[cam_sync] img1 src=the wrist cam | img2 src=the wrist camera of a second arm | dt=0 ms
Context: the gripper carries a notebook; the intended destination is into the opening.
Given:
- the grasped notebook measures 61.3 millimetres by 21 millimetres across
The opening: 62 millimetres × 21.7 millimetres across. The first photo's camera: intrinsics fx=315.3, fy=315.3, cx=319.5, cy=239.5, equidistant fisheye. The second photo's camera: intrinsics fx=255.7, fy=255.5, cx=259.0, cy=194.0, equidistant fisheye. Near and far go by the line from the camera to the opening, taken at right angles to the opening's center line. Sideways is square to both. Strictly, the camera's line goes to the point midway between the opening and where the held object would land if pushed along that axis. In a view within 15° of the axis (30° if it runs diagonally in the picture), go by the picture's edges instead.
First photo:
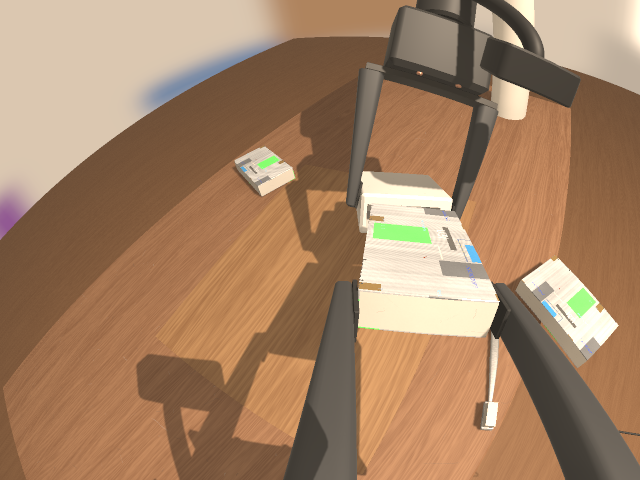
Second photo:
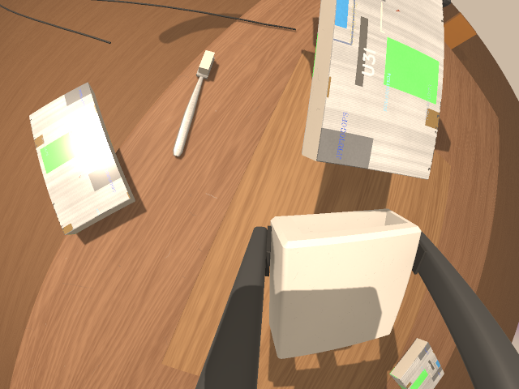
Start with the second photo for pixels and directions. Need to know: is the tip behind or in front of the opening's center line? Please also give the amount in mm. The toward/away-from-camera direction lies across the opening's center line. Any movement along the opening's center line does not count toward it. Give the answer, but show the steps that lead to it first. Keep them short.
The second photo: tip at [368, 167], opening at [351, 220]
The first photo: tip at [411, 220], opening at [403, 218]
Let g be the gap along the axis, d the offset away from the second photo's camera, and s the offset to the right in the second photo
s ≈ 6.0 mm
In the second photo it looks 25.5 mm out along the axis: 0.94 g + 0.35 d - 0.01 s = 25.5
In the first photo it looks 5.0 mm across the axis (right is positive): -0.88 d - 0.48 s = 5.0
Solving: g = 30.5 mm, d = -9.0 mm
=> In front, 9.0 mm

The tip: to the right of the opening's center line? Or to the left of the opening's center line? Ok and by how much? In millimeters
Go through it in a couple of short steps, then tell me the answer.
Tip at [368, 167], opening at [351, 220]
Gap along the axis ≈ 30.6 mm
Pushed straight in, it lands at [362, 228]
Its miss has a component of 11.4 px to the right
Scale that way ≈ 1.9 px/mm
Offset = 11.4 / 1.9 = 6.0 mm
=> Right, 6.0 mm

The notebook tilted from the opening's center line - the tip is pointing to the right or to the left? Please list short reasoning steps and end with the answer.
Tip at [368, 167]
50 mm back along its center line: [383, 63]
If it were straight, that would be at [370, 60]
The difference has a component of 12.7 px to the right
At about 2.11 px/mm, that's 12.7 / 2.11 = 6.0 mm
Its back end leans asin(6.0 / 50) = 7° that way, so its tip points to the left
=> Left

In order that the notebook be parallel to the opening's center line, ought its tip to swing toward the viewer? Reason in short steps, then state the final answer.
If it were straight, the notebook would be seen about 81° from end-on
It's seen about 86° from end-on
Its back end leans 86 - 81 = 5° away from the viewer, so its tip points toward the viewer
=> No

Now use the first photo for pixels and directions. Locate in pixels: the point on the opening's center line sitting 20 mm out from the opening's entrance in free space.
[408, 228]

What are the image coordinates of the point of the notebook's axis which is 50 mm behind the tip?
[417, 252]

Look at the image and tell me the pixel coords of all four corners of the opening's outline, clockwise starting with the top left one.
[367, 204], [440, 207], [436, 231], [365, 228]

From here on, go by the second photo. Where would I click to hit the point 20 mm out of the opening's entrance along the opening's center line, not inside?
[355, 183]

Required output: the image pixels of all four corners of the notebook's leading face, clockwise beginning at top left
[301, 154], [403, 171], [428, 179], [316, 161]

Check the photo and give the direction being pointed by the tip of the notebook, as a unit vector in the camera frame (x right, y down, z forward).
[-0.13, 0.96, 0.26]

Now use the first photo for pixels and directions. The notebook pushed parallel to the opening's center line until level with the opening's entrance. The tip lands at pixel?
[404, 205]

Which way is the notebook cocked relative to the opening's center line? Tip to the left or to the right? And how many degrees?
Right, 7°

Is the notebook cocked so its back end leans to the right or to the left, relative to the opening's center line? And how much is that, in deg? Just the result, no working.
Left, 7°
